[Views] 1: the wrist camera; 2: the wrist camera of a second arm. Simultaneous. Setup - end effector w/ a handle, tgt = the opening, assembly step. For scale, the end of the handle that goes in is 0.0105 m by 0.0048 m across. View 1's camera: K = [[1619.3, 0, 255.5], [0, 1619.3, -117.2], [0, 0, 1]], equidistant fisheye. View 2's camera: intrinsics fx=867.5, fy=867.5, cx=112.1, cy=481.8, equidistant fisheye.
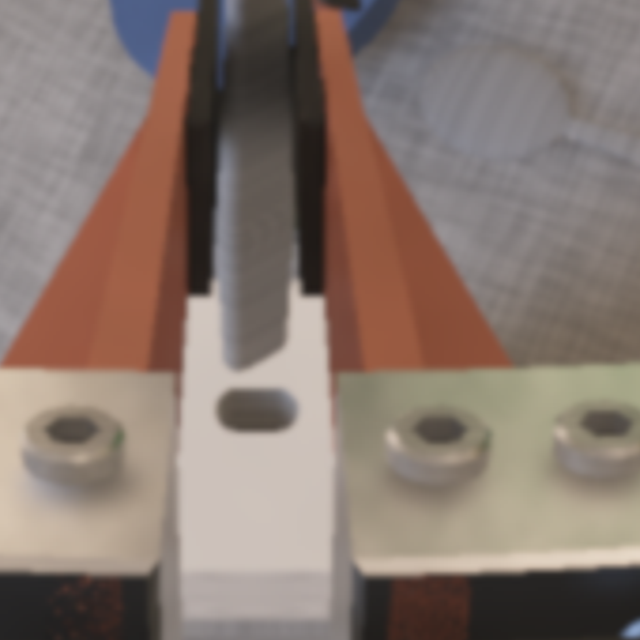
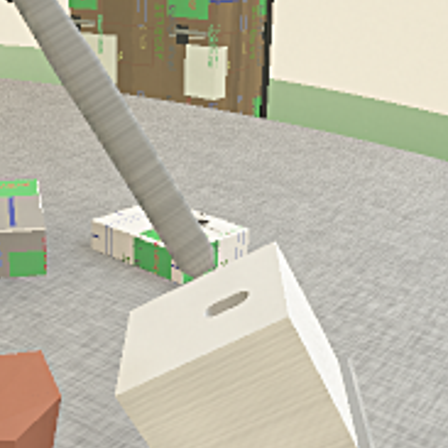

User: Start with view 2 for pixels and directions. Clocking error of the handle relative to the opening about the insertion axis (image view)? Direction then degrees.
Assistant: CCW 31 deg

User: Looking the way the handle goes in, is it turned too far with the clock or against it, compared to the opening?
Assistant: Against it

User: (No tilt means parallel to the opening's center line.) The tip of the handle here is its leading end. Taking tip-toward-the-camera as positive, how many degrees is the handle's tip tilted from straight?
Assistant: 2 degrees

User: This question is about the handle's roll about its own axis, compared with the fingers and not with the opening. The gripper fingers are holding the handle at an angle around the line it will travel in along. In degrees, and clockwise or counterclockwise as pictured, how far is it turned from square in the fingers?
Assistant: 31 degrees, counterclockwise

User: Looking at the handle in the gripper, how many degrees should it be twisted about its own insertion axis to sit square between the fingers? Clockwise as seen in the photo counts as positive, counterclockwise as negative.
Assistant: 31°

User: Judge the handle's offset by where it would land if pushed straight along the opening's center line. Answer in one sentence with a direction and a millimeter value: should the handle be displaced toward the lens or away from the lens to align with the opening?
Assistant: It should be displaced 4.6 mm away from the lens.

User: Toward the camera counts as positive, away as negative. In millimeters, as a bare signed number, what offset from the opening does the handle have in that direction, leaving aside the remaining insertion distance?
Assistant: 4.6

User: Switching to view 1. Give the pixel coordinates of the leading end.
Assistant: (254, 355)

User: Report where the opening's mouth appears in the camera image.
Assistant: (256, 409)

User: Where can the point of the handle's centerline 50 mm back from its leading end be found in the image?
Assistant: (255, 229)

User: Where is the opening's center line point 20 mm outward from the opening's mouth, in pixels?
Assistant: (257, 368)

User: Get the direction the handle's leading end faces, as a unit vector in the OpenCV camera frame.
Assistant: [0.00, 0.57, 0.82]

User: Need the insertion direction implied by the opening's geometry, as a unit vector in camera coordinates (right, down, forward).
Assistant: [0.00, 0.59, 0.81]

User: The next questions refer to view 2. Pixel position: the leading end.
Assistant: (204, 271)

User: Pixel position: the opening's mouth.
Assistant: (226, 304)

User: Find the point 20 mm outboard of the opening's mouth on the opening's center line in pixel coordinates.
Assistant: (188, 240)

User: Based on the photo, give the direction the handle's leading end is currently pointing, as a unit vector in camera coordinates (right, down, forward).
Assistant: [0.52, 0.72, 0.46]

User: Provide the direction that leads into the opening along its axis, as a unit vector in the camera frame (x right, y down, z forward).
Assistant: [0.52, 0.71, 0.48]

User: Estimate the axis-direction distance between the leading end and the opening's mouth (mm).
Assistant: 12.5 mm

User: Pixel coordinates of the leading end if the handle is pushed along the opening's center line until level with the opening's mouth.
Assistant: (227, 311)

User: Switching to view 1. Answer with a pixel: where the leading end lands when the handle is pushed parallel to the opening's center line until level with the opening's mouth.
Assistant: (254, 381)
